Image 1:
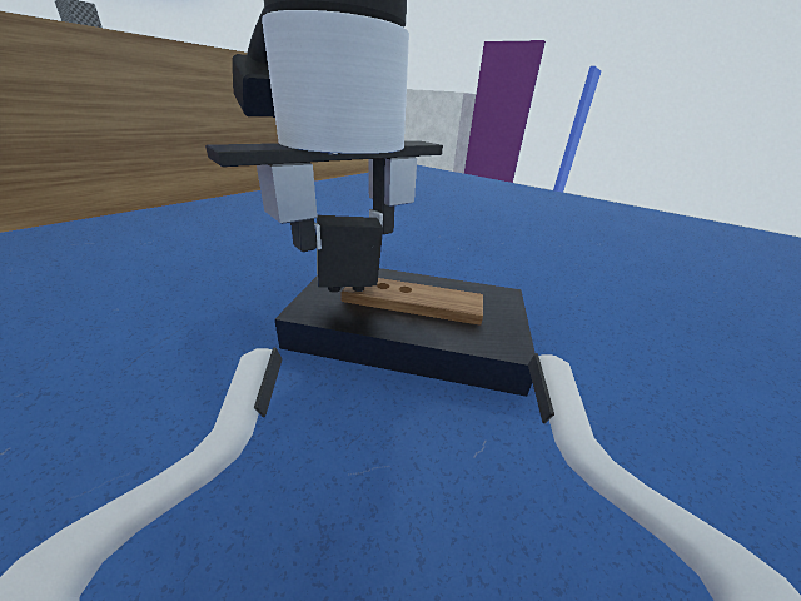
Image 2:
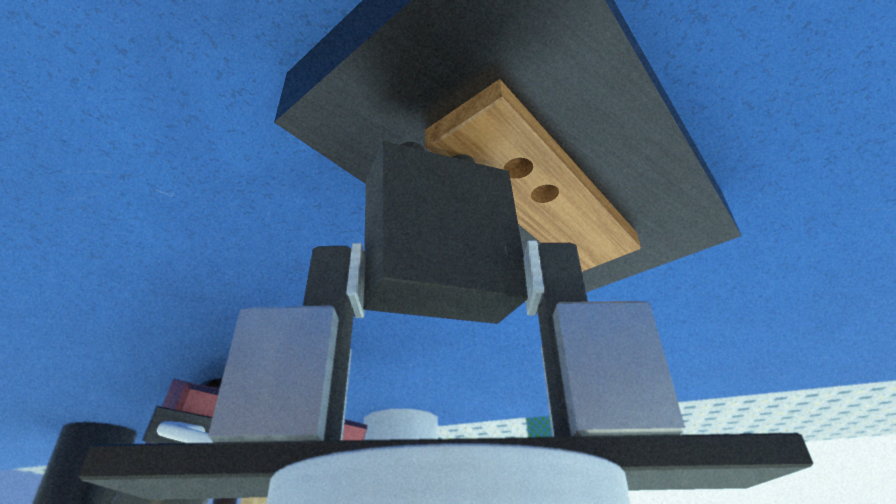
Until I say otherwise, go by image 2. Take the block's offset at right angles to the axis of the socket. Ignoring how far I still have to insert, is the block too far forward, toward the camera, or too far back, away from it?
It's too far forward.
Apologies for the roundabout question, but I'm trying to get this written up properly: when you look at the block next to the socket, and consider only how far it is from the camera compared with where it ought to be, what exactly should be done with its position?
Move it farther from the camera
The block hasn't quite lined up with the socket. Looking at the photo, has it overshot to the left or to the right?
It has overshot to the left.
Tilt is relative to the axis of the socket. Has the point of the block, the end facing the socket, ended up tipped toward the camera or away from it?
Toward the camera
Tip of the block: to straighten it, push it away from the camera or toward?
Away
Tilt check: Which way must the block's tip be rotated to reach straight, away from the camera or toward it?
The tip must be rotated 3° away from the camera.
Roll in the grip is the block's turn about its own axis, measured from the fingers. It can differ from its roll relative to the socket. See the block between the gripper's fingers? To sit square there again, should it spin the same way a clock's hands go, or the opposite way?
It should spin the opposite way to a clock's hands, by 23°.
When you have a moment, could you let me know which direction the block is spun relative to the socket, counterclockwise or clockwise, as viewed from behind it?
Counterclockwise
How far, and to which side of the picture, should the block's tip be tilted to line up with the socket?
2° to the right
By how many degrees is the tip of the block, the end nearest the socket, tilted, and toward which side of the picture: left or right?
2° to the left
